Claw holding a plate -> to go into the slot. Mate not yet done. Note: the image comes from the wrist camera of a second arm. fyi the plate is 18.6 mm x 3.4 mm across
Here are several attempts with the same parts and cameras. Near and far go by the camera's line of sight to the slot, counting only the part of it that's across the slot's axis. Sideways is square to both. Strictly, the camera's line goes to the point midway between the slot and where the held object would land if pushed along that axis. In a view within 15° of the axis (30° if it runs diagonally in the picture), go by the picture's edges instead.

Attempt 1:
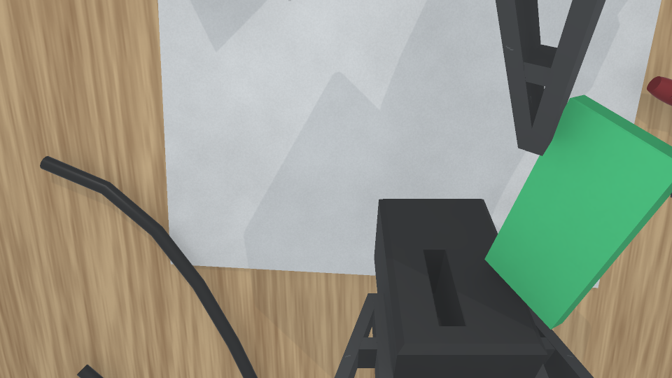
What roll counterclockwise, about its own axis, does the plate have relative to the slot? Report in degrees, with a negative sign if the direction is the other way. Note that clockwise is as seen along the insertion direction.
28
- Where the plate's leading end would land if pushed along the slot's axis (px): (519, 293)

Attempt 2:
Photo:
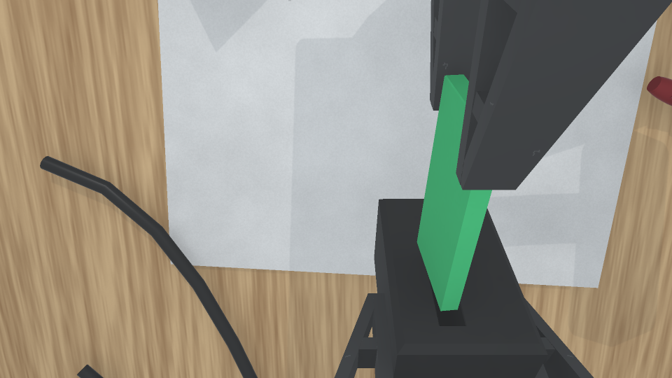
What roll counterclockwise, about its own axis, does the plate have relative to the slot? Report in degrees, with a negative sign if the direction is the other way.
6
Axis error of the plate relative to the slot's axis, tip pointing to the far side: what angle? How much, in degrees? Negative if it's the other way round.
0
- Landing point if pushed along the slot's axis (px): (433, 281)

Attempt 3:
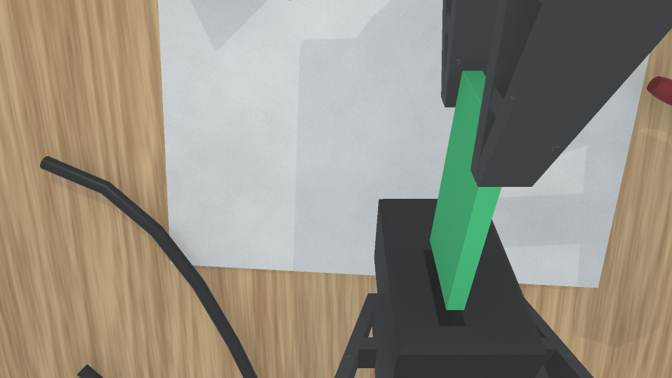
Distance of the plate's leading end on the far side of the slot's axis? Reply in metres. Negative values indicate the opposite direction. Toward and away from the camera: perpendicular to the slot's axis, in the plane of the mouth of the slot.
0.0000
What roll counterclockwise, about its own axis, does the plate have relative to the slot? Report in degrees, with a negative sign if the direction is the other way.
0
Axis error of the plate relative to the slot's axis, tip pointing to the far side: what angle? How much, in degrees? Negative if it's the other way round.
0
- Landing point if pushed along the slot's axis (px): (442, 284)

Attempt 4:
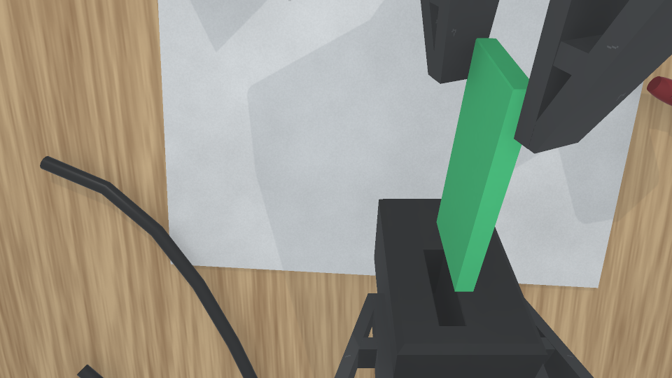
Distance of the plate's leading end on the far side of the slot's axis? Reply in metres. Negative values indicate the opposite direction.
0.0005
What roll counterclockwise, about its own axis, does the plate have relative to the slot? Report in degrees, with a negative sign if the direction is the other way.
0
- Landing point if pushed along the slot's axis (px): (446, 283)

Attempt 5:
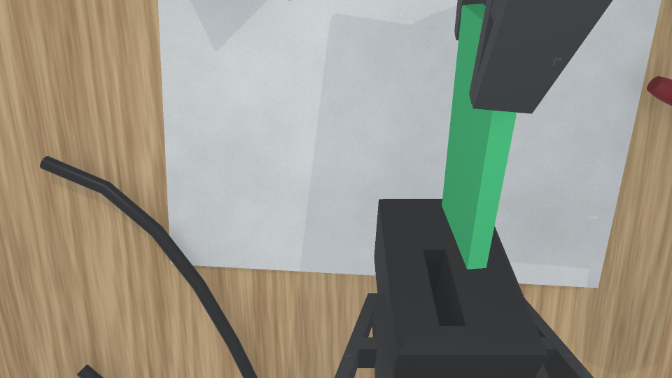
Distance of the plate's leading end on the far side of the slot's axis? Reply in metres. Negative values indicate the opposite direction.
0.0013
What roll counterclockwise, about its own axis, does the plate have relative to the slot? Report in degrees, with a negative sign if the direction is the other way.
2
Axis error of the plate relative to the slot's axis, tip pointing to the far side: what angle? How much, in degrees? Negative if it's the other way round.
-2
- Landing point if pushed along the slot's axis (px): (450, 281)

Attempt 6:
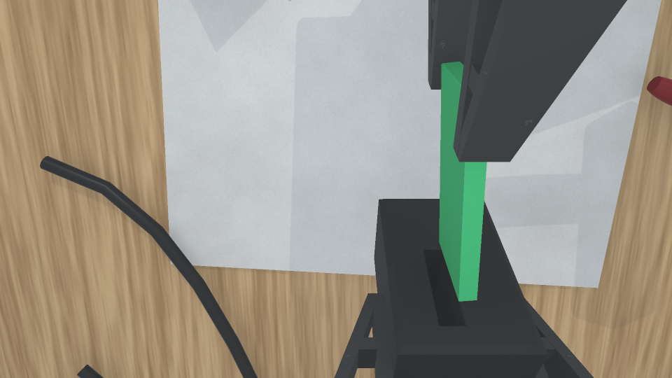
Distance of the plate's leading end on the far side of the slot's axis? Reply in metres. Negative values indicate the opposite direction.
0.0010
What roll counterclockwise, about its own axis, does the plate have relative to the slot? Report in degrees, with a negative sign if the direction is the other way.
0
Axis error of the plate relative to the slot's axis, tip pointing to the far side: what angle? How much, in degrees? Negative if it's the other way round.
-6
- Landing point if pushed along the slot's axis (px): (452, 283)

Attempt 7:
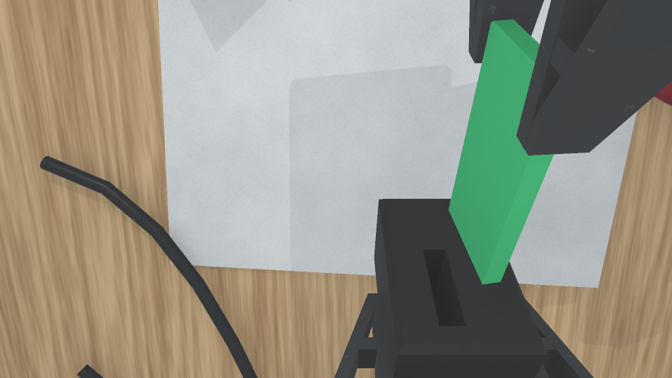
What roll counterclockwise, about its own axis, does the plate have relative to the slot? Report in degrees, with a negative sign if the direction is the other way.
8
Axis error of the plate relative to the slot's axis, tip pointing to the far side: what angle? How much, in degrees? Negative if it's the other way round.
5
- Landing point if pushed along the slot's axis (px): (460, 284)

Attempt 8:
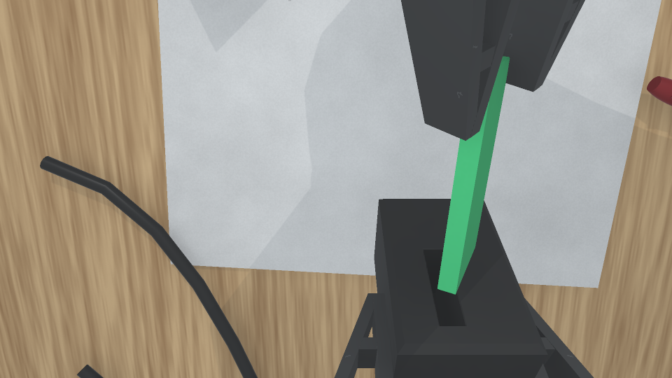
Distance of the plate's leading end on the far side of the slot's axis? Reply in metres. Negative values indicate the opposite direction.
-0.0002
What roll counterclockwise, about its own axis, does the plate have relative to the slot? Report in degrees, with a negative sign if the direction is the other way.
-27
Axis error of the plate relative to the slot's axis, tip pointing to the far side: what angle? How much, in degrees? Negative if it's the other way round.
-14
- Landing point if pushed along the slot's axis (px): (452, 287)
